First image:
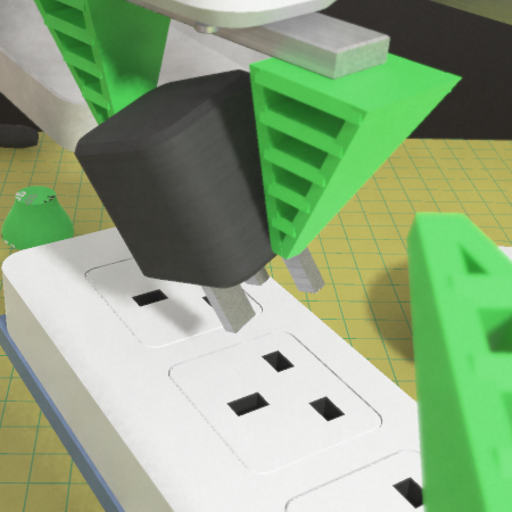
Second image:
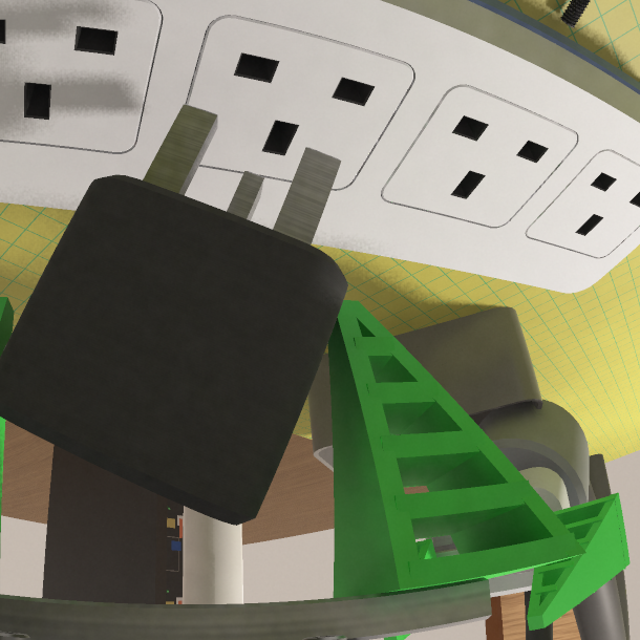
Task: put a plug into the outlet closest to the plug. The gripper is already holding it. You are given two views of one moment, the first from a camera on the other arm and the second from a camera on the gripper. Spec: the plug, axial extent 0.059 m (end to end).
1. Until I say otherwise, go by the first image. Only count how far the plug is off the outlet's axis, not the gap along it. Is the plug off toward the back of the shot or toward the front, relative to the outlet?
Toward the back

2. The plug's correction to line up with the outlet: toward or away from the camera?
Toward

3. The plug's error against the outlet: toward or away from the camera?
Away

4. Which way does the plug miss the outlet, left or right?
left

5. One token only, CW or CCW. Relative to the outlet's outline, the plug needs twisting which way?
CW

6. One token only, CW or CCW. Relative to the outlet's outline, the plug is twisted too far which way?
CCW

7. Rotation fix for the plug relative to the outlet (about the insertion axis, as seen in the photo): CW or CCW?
CW

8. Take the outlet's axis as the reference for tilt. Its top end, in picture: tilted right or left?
left

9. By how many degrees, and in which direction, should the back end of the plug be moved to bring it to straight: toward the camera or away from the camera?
4°, toward the camera

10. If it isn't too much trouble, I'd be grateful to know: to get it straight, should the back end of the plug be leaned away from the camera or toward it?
Toward
